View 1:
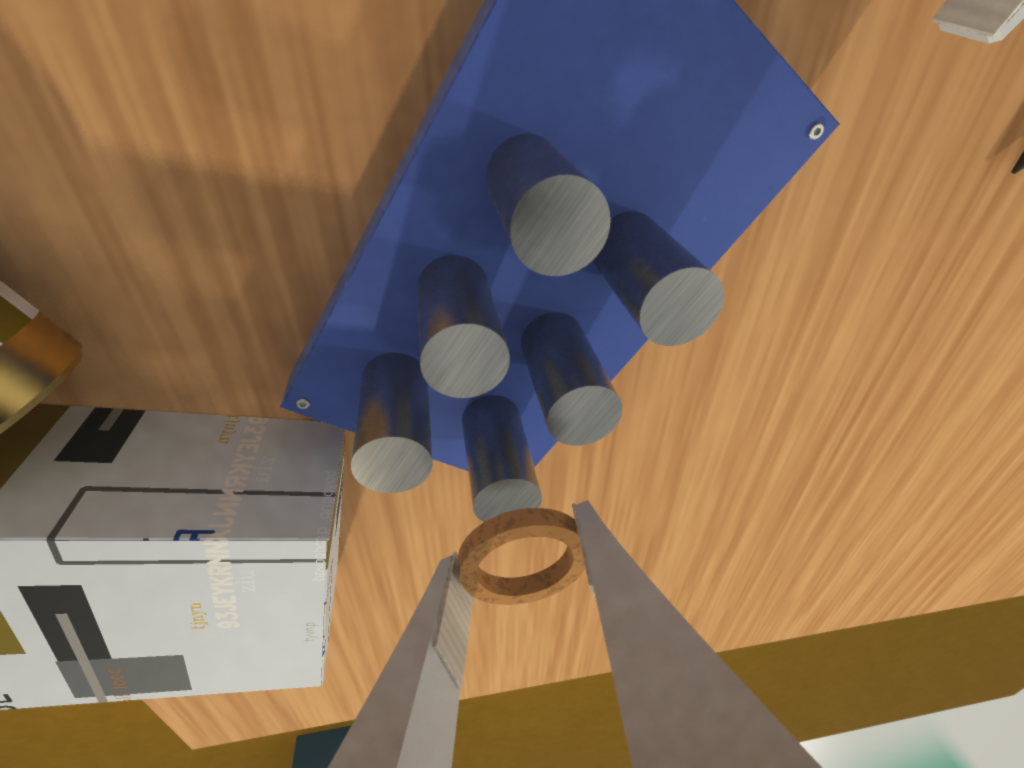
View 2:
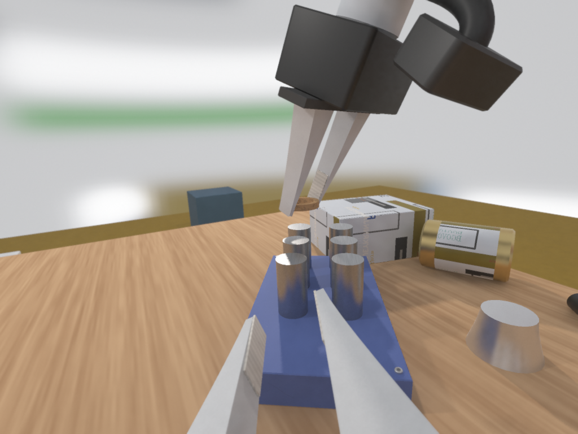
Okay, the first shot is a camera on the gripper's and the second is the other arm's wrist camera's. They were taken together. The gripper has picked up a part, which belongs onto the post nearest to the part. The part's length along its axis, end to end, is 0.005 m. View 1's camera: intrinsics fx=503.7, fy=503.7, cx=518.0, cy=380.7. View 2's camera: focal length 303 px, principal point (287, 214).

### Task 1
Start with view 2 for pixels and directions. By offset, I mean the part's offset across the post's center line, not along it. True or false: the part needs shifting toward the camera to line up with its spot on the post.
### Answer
False
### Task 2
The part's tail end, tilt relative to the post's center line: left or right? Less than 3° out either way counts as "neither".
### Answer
neither
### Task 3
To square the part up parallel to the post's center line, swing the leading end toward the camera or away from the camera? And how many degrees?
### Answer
0°
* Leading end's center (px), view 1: (521, 549)
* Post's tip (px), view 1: (507, 503)
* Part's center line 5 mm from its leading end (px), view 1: (525, 566)
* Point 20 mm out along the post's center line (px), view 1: (519, 562)
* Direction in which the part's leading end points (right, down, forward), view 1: [-0.17, -0.59, 0.79]
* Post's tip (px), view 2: (299, 226)
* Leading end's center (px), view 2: (300, 206)
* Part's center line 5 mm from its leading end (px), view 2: (299, 201)
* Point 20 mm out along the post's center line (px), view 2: (298, 204)
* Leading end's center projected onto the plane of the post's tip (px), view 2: (300, 227)
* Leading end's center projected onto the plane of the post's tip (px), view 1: (510, 494)
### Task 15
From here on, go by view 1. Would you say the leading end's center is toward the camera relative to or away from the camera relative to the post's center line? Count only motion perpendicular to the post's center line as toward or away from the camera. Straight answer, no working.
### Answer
Toward
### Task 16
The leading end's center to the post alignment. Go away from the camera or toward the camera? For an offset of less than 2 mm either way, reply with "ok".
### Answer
Away
